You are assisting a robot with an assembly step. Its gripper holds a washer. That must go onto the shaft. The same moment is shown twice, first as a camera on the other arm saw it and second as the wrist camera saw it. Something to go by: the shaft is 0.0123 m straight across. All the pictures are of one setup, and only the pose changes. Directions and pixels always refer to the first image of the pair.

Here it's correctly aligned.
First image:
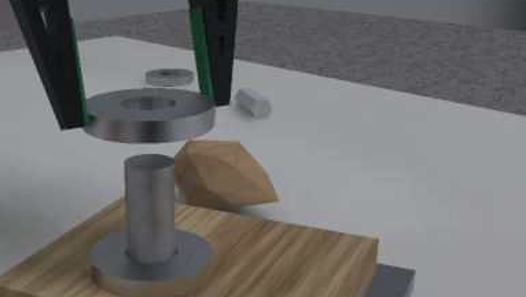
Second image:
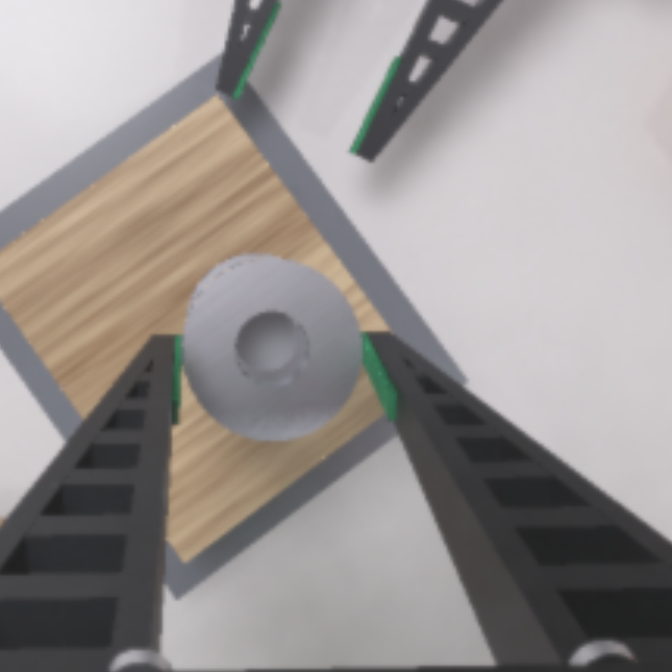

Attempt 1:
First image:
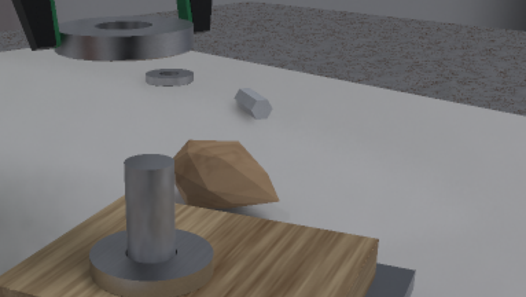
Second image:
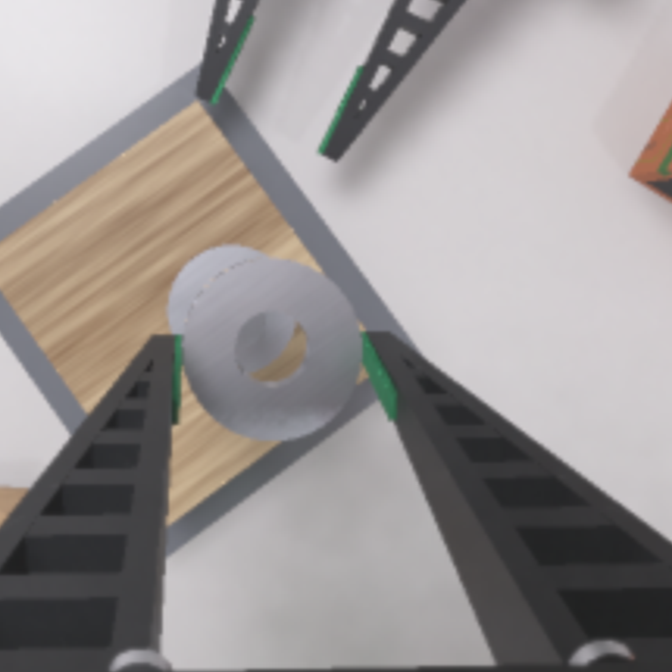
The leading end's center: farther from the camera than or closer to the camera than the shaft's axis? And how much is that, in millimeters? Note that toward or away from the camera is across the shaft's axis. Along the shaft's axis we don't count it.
0 mm
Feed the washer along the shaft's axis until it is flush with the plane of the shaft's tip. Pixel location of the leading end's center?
[128, 162]
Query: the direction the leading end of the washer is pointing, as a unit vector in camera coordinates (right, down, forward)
[0.02, 0.93, 0.37]

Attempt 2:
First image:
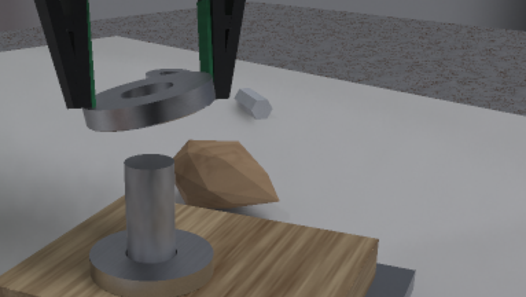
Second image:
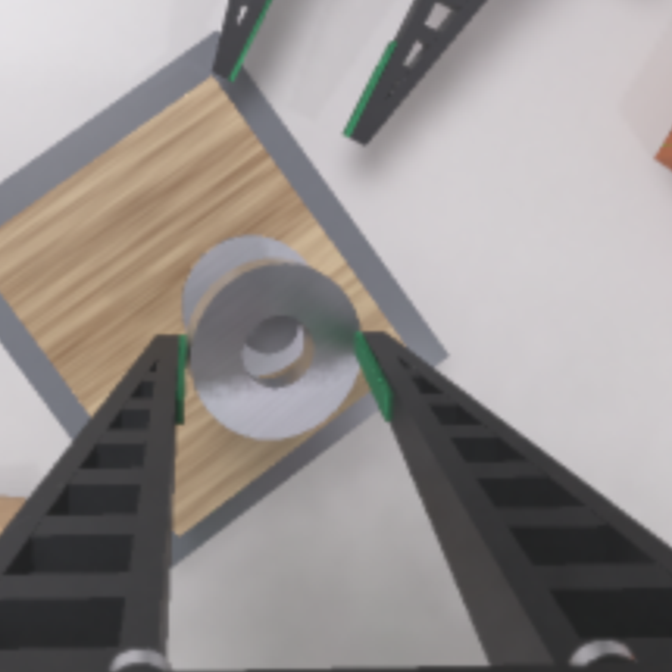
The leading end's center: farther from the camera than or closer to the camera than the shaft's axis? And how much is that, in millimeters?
Farther, 2 mm
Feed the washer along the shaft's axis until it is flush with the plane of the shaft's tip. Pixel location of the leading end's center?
[152, 158]
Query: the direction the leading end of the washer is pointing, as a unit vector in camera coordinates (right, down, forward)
[0.22, 0.92, 0.33]

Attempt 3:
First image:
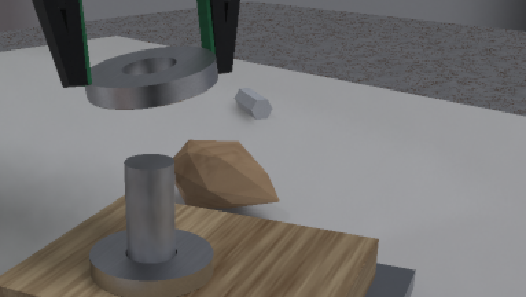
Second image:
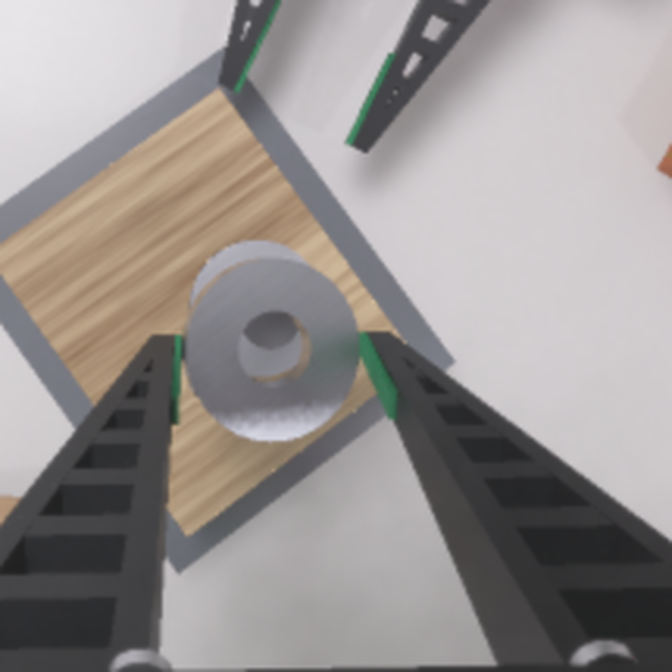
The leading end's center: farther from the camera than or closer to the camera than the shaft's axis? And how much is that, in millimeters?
Farther, 4 mm
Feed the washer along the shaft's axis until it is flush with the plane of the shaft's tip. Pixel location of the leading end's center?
[153, 156]
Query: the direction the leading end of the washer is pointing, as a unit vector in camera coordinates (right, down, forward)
[0.15, 0.89, 0.44]
